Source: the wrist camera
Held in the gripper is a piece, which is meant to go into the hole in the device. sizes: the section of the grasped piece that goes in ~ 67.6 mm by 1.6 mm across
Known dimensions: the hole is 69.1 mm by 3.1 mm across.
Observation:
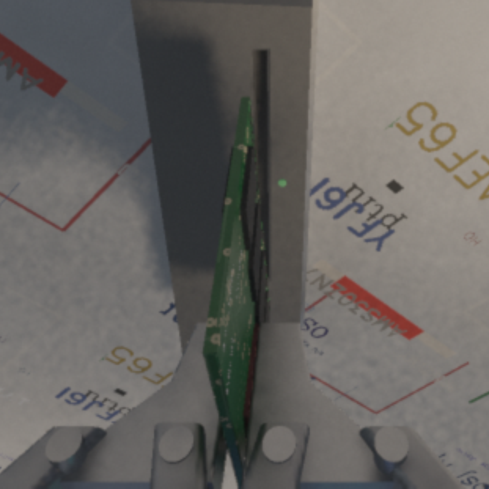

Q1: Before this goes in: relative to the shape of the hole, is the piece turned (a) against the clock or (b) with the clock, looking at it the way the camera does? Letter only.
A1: a
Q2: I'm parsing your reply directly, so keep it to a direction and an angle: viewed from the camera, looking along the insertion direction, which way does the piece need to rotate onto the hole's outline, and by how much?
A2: clockwise 2°
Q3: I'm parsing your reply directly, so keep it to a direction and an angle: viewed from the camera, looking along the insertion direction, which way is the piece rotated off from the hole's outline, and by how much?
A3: counterclockwise 2°
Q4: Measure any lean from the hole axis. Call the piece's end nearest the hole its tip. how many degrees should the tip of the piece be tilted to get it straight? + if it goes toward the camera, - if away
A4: -6°
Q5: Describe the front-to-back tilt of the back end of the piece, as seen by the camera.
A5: Leaning away from the camera
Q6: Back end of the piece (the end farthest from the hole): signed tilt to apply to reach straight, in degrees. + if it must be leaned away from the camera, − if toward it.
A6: -6°
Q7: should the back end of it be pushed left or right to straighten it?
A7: left
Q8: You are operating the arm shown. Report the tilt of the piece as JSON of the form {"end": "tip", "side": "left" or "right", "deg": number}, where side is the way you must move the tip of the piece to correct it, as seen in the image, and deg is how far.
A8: {"end": "tip", "side": "right", "deg": 3}
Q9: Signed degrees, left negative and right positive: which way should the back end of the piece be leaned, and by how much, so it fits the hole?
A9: -3°
